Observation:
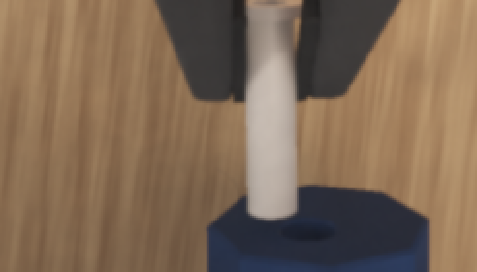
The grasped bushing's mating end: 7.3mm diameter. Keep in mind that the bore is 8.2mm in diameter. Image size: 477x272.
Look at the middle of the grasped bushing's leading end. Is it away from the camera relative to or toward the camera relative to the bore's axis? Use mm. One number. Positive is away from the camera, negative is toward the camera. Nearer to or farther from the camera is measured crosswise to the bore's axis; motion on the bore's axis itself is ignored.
-0.2

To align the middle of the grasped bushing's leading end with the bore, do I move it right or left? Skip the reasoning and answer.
right

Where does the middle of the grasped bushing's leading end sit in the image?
(272, 208)

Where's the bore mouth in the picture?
(308, 229)

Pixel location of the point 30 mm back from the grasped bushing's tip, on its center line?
(269, 9)

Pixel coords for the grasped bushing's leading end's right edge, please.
(296, 208)

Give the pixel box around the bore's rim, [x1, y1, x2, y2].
[280, 218, 335, 239]

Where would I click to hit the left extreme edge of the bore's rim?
(280, 229)

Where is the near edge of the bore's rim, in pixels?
(308, 239)

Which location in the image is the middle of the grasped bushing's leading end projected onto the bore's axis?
(308, 207)
